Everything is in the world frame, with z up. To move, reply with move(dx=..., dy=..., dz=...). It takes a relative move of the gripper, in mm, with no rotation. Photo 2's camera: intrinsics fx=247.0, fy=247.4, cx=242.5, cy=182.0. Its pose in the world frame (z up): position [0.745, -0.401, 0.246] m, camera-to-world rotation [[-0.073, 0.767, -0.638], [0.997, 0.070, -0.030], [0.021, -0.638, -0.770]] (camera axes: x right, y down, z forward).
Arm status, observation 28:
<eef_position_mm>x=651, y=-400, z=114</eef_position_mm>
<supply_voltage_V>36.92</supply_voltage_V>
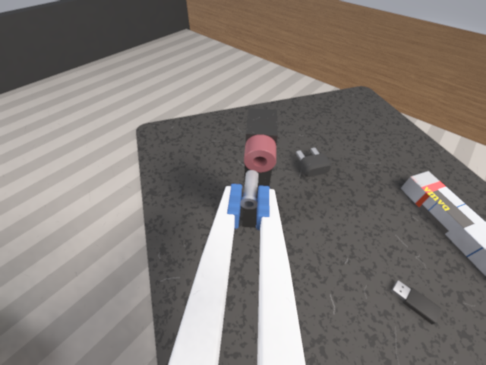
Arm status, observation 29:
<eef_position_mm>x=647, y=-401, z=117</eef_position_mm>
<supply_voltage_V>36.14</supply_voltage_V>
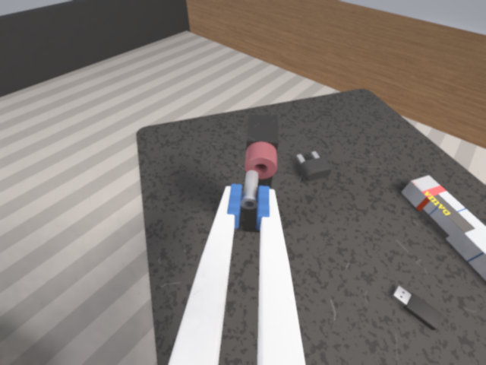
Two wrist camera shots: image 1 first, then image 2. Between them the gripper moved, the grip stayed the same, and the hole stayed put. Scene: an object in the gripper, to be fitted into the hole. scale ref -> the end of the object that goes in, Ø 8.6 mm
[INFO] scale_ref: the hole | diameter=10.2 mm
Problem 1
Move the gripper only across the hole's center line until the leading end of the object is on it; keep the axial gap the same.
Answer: move(dx=0, dy=6, dz=4)
